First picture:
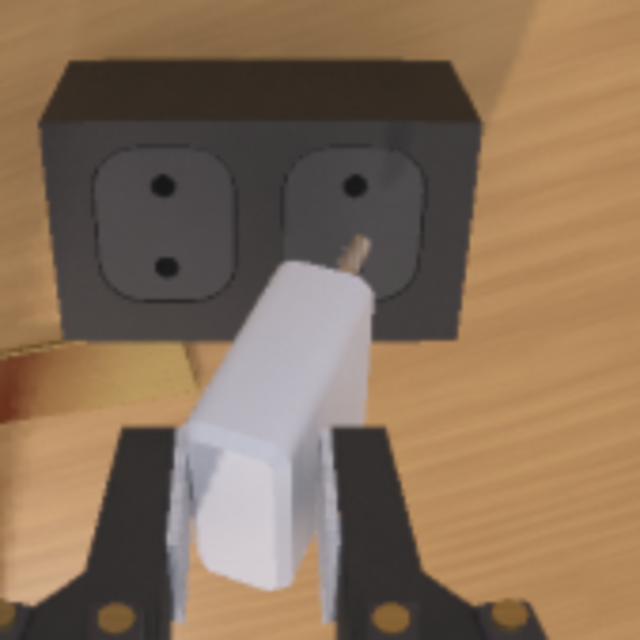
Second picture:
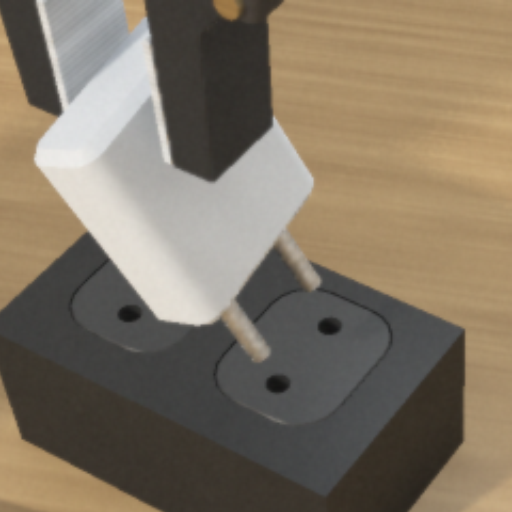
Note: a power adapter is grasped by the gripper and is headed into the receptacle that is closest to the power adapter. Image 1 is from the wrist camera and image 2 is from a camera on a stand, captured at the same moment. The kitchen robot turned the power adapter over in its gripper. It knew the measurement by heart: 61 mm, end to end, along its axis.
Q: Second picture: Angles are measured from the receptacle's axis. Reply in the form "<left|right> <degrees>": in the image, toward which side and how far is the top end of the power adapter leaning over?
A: left 23

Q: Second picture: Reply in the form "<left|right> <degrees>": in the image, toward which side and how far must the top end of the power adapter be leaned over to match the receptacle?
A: right 23

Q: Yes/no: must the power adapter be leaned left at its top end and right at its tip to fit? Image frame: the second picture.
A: no

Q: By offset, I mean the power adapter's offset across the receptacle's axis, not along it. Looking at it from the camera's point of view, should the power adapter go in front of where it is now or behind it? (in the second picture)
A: behind

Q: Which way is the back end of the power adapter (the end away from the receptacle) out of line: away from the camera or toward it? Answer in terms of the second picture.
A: Away from the camera

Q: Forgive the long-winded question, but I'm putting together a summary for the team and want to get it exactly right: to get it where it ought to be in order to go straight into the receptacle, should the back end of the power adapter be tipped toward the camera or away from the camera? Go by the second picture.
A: Toward

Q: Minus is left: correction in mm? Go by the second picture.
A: 3 mm

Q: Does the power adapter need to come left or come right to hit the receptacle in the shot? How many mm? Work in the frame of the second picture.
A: Right, 3 mm

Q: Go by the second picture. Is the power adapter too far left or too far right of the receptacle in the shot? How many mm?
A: Left, 3 mm
